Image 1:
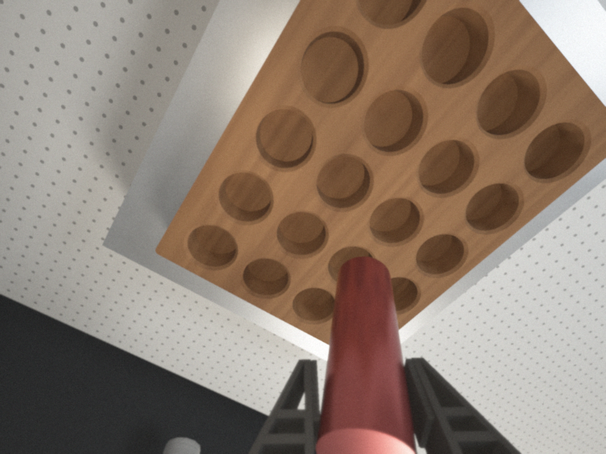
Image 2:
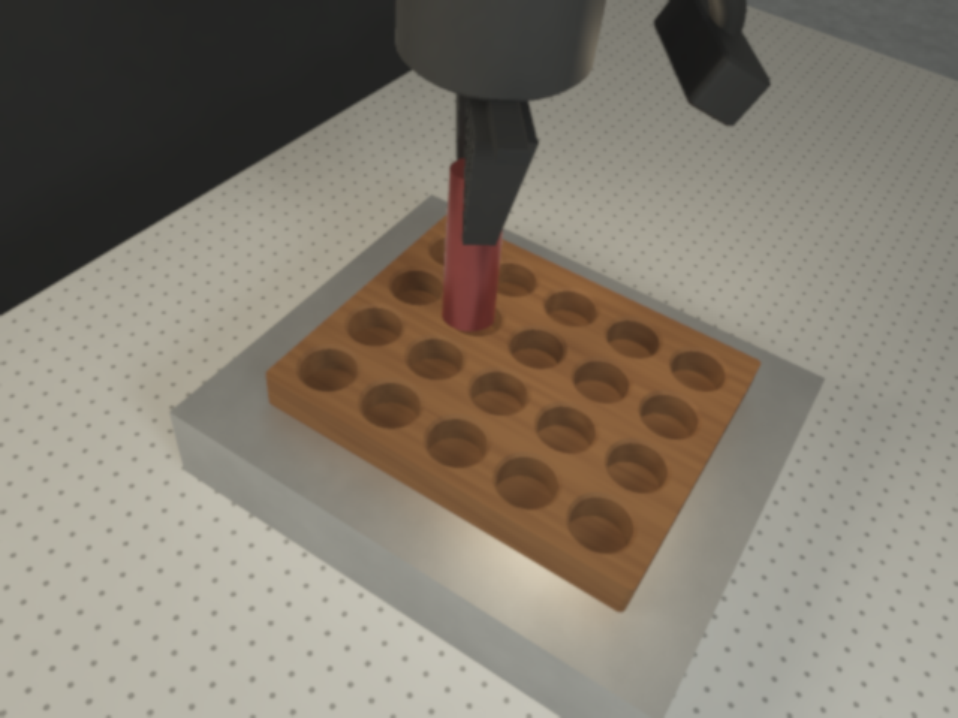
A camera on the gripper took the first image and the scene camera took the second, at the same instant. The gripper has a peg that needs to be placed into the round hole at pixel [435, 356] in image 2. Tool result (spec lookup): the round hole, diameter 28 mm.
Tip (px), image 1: [363, 278]
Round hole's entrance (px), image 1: [351, 267]
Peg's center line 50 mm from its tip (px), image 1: [364, 369]
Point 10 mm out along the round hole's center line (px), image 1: [354, 278]
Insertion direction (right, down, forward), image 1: [0.00, -0.44, 0.90]
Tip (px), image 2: [468, 316]
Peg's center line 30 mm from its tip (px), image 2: [472, 261]
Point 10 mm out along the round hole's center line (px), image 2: [437, 342]
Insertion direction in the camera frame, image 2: [-0.09, 0.69, 0.72]
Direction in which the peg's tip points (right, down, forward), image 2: [-0.07, 0.81, 0.58]
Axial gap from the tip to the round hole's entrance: 28.8 mm
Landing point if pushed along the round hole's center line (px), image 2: [463, 357]
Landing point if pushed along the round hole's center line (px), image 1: [353, 248]

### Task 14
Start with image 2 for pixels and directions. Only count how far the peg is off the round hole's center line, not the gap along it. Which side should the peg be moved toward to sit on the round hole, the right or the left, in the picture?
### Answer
left

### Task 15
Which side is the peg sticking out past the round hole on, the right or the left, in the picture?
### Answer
right

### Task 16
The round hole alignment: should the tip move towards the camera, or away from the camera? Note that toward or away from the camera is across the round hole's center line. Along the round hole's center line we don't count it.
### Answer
Towards

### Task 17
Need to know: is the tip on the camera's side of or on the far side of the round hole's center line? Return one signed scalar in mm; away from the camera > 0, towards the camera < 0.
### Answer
1.3

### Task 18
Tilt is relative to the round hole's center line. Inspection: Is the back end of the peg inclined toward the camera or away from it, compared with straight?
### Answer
The back end is inclined 10.6° away from the camera.

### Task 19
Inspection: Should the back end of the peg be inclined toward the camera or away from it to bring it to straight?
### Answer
The back end should be inclined 10.6° toward the camera.

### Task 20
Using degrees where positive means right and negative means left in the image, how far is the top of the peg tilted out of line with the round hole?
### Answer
-2.0°

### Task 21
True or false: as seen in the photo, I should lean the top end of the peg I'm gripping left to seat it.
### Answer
False

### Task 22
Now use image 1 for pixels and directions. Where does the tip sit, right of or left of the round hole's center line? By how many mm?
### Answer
Right, 4.6 mm
